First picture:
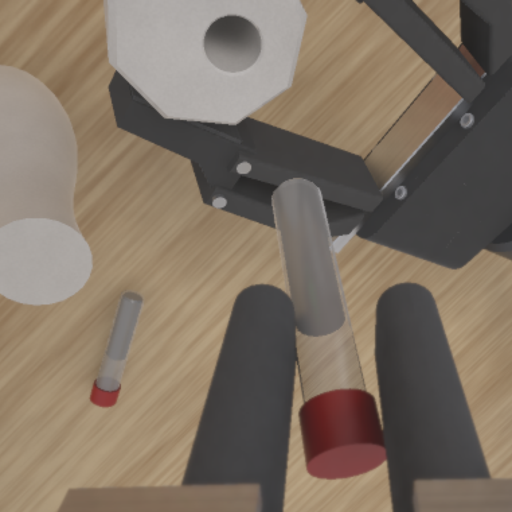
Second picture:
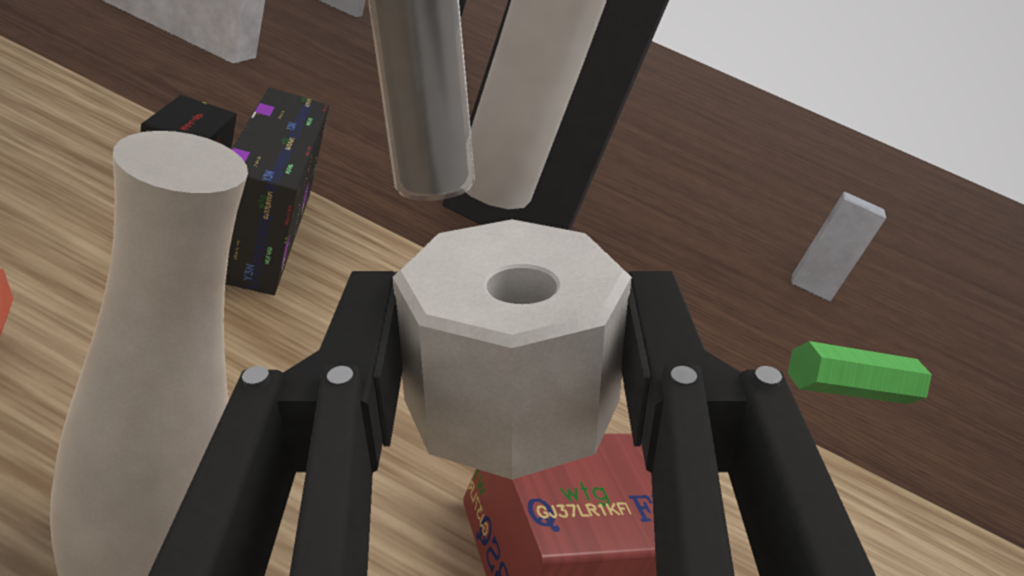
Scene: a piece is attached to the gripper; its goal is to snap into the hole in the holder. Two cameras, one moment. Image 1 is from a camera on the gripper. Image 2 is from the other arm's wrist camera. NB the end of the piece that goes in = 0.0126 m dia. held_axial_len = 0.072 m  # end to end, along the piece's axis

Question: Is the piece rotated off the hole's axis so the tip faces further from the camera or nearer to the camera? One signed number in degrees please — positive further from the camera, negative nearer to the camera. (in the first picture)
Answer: 1
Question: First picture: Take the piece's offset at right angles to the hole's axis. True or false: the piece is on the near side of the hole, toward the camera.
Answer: False
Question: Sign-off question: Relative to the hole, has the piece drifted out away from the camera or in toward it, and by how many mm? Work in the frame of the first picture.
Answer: Out away from the camera, 24.7 mm
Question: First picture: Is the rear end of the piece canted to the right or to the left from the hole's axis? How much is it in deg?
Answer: 6 degrees left
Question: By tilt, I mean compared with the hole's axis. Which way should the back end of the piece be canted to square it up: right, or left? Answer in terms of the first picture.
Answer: It should be canted right.
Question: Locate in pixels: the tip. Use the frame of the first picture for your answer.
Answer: (296,196)
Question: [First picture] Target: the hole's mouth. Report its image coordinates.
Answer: (233,46)
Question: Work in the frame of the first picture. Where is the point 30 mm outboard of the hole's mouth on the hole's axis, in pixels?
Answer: (256,117)
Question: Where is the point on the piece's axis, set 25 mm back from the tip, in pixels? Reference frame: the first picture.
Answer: (310,270)
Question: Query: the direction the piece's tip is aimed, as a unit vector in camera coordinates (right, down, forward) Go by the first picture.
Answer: [-0.19, -0.80, 0.57]
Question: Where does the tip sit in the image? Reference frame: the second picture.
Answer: (435,187)
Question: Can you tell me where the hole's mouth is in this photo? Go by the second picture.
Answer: (521,283)
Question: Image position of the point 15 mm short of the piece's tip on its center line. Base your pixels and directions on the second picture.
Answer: (424,91)
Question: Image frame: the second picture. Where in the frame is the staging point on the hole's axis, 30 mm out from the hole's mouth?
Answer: (522,140)
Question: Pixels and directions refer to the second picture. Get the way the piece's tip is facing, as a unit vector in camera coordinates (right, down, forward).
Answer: [0.06, 0.88, 0.46]
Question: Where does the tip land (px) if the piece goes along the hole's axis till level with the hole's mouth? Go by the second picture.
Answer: (444,343)
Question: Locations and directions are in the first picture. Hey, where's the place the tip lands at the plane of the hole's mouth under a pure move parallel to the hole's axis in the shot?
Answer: (271,125)
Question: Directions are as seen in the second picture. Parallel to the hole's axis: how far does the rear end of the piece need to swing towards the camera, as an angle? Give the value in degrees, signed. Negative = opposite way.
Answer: 5
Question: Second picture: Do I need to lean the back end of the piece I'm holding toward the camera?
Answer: Yes.
